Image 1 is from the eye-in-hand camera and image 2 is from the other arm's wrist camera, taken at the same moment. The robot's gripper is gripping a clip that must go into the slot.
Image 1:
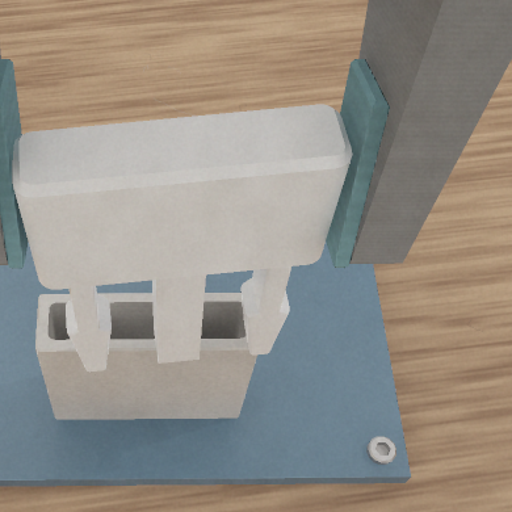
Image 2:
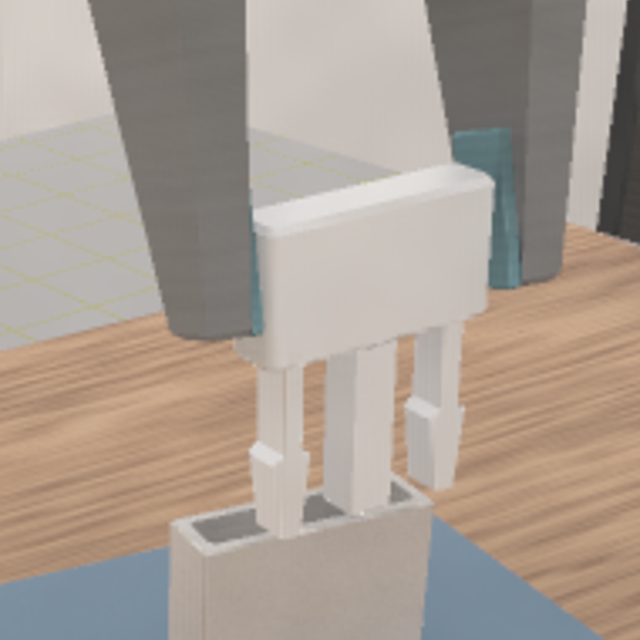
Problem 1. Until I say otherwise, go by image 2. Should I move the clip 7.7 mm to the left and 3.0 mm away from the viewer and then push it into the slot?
No. Twist the clip 5 degrees clockwise, as seen from its tail end. Then make that move, and slide it straight in.

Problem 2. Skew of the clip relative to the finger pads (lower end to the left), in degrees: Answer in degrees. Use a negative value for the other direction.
-2

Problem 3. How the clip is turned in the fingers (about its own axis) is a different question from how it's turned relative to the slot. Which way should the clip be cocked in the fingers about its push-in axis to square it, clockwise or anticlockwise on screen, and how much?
clockwise, 5°

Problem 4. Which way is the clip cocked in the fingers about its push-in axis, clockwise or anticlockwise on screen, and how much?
anticlockwise, 5°
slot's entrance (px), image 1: (147, 320)
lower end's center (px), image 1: (176, 344)
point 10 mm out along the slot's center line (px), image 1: (147, 290)
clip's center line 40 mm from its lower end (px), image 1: (179, 187)
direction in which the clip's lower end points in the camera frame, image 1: [0.03, 0.47, 0.88]
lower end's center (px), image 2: (355, 503)
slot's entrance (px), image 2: (303, 510)
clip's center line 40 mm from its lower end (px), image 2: (365, 246)
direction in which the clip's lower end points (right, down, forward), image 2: [0.07, 0.88, 0.47]
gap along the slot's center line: 3.3 mm
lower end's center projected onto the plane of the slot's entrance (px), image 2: (354, 523)
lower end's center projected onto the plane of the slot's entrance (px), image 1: (175, 353)
